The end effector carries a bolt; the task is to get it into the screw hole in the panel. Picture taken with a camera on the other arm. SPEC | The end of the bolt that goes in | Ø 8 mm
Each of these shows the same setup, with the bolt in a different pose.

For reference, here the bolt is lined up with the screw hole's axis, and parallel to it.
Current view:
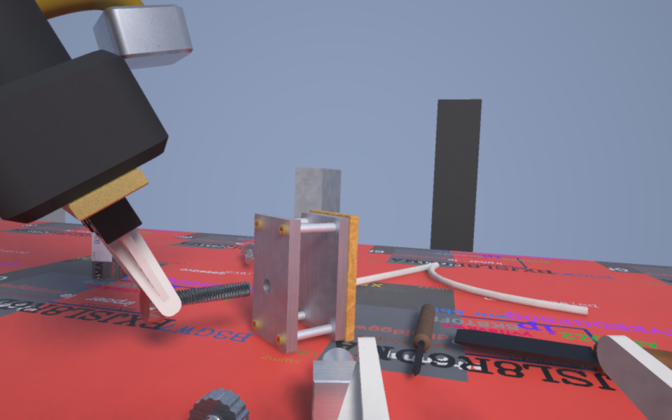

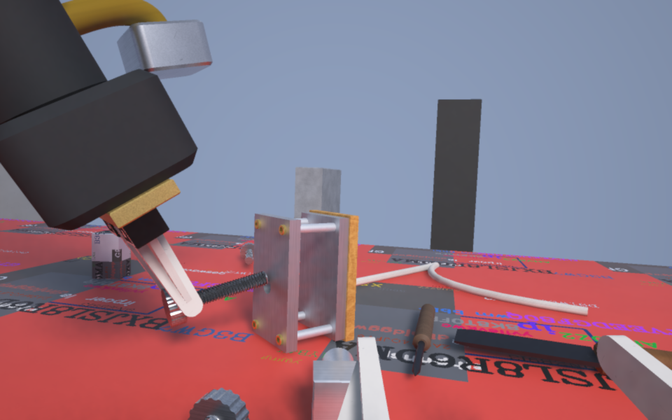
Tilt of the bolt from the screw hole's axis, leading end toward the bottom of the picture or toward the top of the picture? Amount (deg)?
Up, 10°
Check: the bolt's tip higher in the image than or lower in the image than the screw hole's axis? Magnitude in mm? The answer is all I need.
Higher, 4.7 mm
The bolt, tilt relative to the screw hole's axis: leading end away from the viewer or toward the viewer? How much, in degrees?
Toward, 8°

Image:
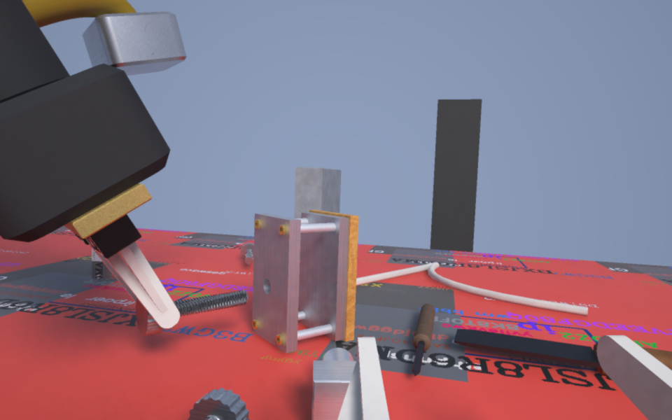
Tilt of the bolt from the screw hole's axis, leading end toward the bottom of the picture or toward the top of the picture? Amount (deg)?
Up, 1°
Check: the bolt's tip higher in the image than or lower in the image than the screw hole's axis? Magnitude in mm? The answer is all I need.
Lower, 4.2 mm
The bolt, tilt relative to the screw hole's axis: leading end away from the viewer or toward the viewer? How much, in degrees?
Away, 2°

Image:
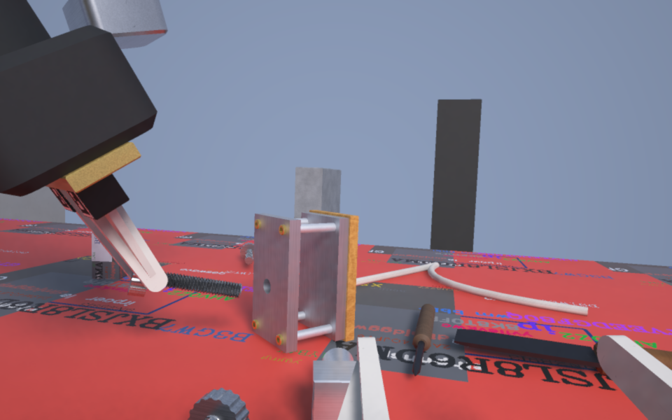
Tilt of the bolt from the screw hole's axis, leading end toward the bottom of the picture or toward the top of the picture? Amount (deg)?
Down, 16°
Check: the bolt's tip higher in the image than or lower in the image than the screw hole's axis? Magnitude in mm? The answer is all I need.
Lower, 0.5 mm
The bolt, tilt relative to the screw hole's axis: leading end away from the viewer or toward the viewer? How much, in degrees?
Toward, 9°

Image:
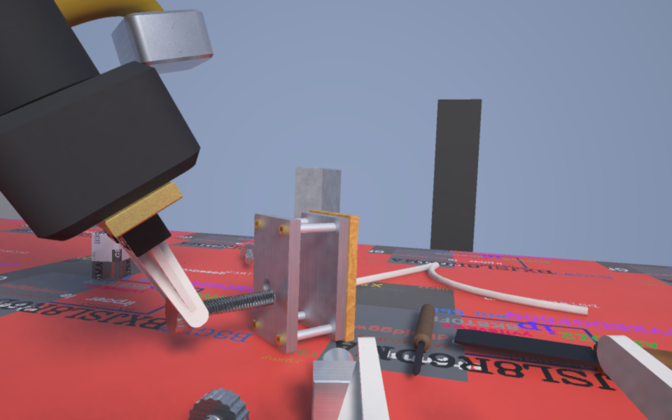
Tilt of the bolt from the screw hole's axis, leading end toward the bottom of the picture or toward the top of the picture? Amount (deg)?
0°
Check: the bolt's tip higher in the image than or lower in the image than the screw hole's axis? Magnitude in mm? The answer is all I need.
Lower, 6.4 mm
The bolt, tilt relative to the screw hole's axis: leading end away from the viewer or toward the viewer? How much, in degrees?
0°

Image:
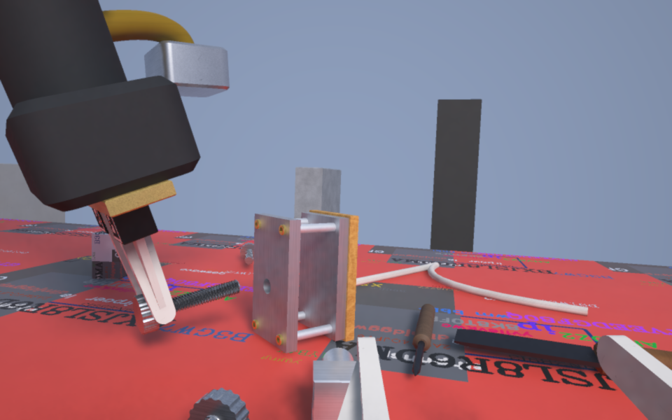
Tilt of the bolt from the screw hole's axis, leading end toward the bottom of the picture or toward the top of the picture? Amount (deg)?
Up, 8°
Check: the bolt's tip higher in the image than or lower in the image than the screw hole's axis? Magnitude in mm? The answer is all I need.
Higher, 2.0 mm
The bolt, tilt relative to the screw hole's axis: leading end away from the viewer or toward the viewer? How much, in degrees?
Toward, 2°

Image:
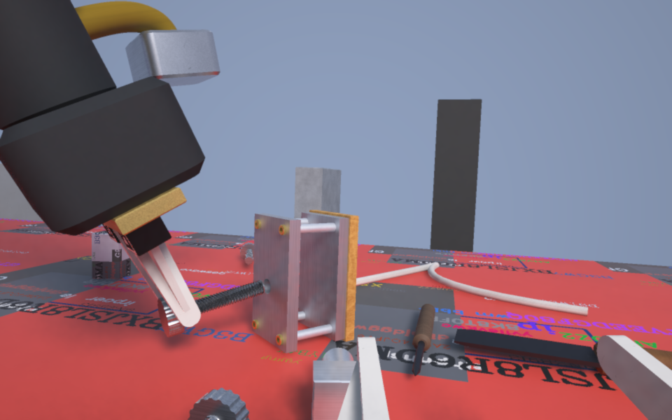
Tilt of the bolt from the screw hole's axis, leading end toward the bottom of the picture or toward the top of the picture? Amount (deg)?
Up, 9°
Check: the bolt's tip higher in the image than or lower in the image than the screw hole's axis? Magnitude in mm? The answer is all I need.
Higher, 0.1 mm
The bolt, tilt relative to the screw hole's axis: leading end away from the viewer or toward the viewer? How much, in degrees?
Toward, 5°

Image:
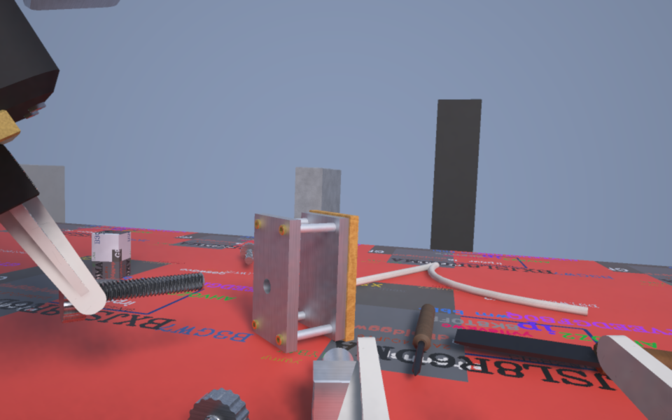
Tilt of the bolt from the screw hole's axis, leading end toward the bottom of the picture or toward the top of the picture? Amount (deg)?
0°
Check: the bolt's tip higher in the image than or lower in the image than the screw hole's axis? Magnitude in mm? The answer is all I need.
Higher, 6.3 mm
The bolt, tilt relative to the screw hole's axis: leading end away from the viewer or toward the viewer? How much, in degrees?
0°
